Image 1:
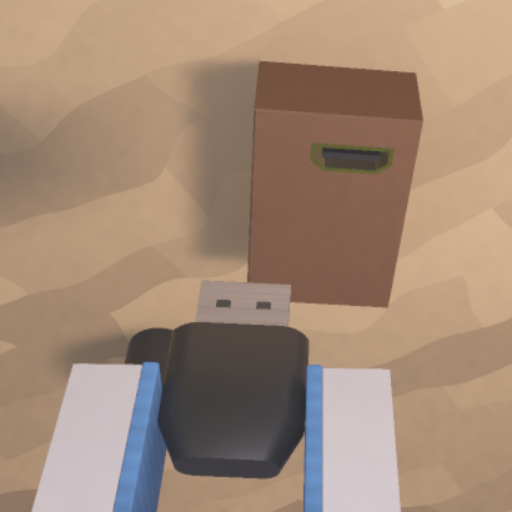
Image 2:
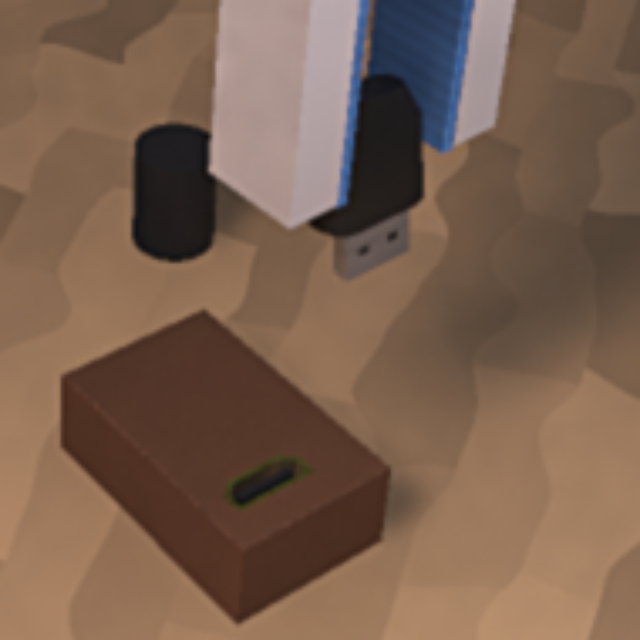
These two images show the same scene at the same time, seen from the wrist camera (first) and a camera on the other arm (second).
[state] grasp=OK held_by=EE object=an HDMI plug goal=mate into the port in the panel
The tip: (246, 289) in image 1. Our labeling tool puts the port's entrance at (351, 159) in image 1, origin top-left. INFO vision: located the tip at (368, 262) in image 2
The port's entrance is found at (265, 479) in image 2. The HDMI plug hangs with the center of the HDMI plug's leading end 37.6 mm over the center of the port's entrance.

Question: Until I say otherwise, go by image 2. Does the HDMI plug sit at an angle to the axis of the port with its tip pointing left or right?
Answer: right

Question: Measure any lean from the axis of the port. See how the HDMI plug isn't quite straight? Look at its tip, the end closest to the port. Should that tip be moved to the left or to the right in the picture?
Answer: Left

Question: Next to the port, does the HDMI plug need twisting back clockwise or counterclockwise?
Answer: clockwise

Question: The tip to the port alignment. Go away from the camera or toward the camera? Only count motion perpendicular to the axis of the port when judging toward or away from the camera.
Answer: toward

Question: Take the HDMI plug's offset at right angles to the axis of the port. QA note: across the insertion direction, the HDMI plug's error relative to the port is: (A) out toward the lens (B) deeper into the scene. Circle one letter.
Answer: B

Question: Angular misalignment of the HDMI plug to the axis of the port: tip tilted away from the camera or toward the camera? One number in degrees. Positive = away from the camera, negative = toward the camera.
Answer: -9
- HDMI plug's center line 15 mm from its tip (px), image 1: (237, 373)
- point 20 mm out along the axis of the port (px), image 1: (354, 227)
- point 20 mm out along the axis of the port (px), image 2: (272, 388)
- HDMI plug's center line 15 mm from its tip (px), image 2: (365, 177)
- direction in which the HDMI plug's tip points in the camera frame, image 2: [0.06, 0.92, 0.40]
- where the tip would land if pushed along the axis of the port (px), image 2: (348, 438)
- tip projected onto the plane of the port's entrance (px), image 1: (259, 150)

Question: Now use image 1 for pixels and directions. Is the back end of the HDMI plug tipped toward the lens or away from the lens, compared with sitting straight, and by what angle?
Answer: Away from the lens, 11°

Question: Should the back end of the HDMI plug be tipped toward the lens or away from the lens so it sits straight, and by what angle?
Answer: Toward the lens, 11°
